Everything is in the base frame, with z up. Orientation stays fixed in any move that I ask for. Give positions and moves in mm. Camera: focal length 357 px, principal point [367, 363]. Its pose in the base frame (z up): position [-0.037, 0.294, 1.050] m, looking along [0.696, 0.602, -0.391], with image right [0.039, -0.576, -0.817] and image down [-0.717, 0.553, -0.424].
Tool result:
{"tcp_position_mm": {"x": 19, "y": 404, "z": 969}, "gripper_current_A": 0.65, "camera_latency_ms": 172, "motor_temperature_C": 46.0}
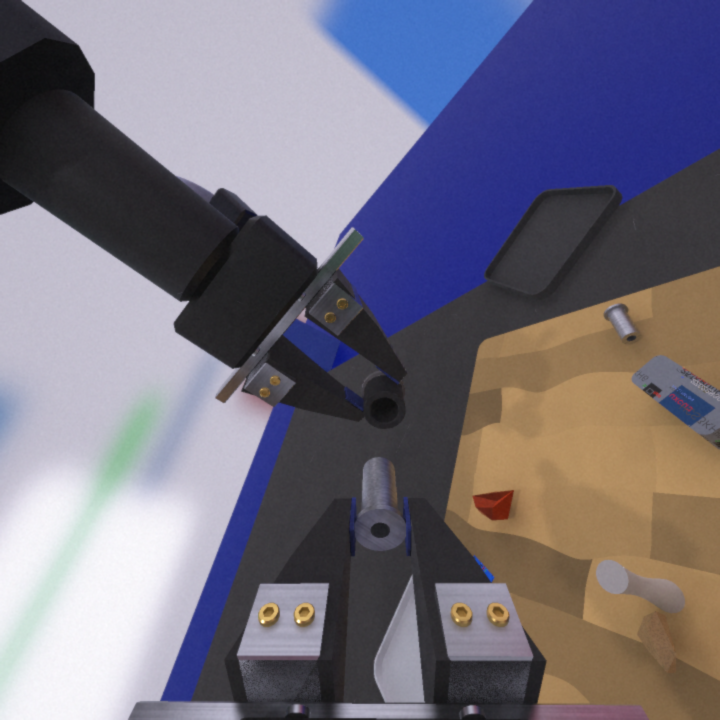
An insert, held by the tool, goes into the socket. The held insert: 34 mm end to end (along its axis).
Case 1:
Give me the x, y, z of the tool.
{"x": 19, "y": 404, "z": 969}
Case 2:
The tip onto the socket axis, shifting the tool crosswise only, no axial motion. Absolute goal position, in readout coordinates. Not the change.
{"x": 25, "y": 392, "z": 974}
